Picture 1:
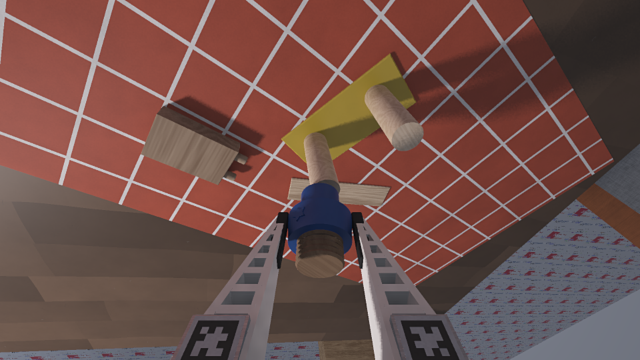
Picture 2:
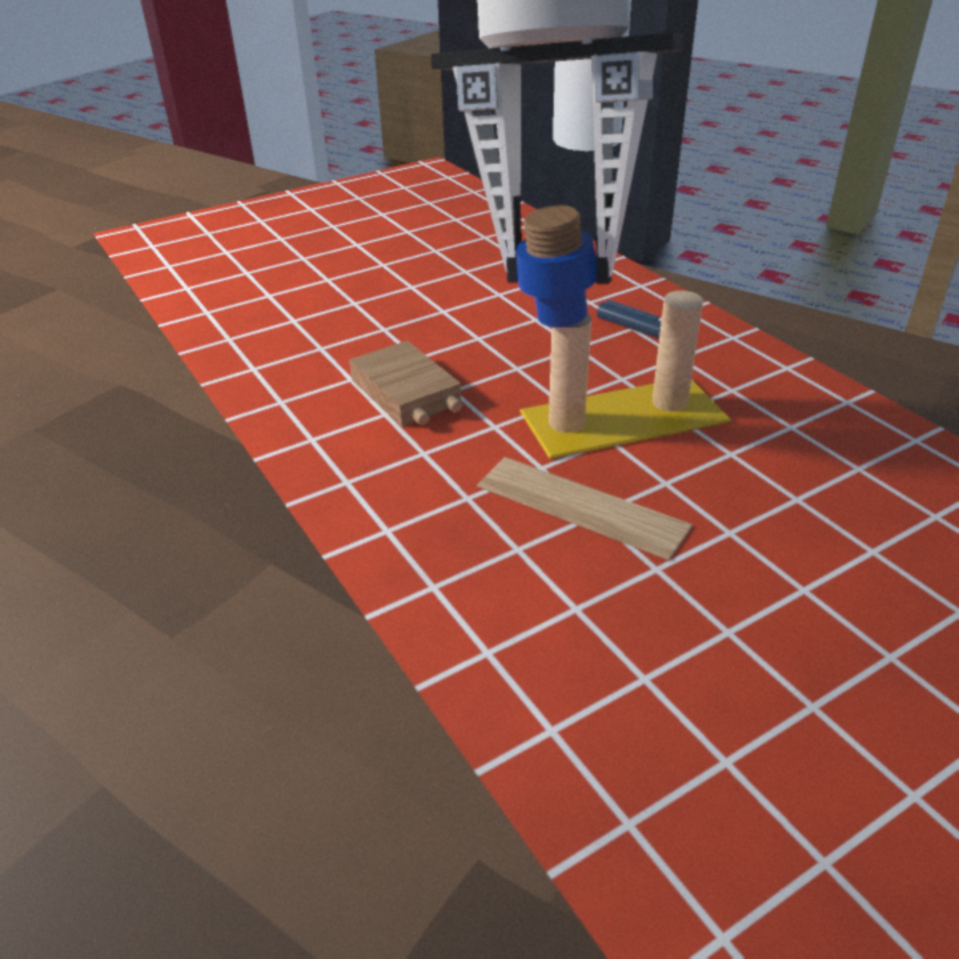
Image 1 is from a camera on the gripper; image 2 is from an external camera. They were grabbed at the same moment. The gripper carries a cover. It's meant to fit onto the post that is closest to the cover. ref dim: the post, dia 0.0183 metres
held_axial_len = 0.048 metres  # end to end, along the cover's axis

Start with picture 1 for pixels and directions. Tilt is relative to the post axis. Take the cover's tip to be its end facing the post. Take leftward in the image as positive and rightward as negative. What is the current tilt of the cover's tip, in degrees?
-8°

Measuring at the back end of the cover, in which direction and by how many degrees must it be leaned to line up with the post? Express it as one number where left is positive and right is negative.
-8°

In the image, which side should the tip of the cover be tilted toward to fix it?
Left

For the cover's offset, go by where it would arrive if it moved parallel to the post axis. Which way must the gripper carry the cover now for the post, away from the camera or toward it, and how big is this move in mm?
Toward the camera, 1.5 mm.

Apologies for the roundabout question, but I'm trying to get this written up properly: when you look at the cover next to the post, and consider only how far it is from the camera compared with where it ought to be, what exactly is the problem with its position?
It's too far from the camera

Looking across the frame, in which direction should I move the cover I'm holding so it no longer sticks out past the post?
To the right.

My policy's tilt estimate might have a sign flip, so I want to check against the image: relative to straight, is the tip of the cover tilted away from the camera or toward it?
The tip is tilted toward the camera.

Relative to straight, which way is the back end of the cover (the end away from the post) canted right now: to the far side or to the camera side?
Far side
